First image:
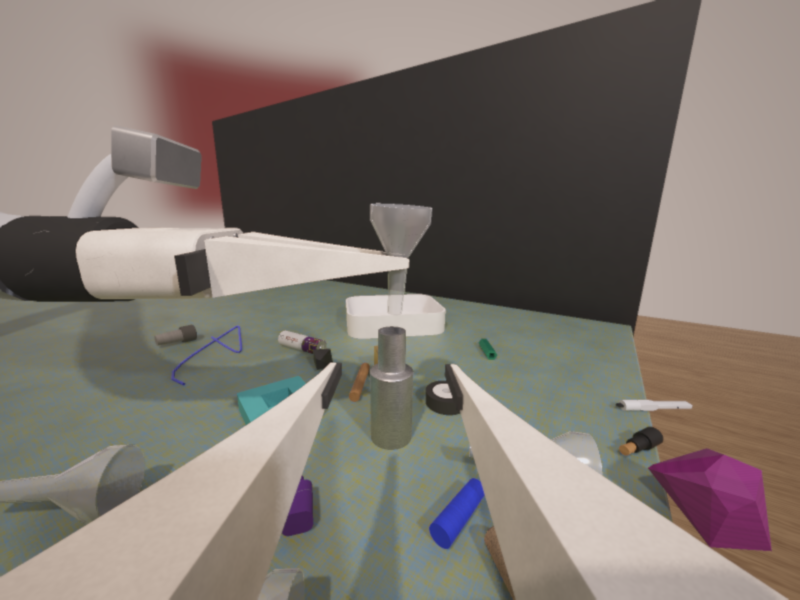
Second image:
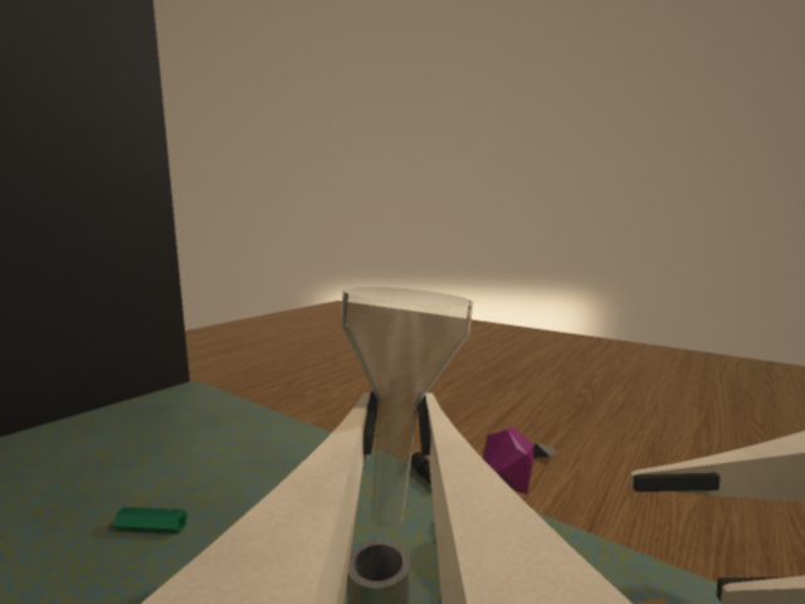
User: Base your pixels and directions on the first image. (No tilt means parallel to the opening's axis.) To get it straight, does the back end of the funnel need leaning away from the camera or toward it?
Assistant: Away from the camera
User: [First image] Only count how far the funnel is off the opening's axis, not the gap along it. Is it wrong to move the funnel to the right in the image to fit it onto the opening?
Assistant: Yes
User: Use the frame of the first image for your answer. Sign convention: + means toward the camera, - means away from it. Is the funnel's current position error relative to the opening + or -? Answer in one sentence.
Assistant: The error is +.
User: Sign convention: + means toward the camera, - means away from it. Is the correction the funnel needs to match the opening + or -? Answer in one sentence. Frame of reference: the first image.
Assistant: The correction is -.
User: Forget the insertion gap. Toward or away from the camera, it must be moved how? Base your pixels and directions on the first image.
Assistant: Away from the camera
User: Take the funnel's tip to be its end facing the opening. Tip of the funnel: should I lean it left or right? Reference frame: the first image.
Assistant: Right.
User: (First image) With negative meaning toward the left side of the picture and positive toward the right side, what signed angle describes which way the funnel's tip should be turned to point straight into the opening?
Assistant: +3°
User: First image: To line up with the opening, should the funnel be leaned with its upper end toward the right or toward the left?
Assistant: Its upper end should be leaned toward the left.
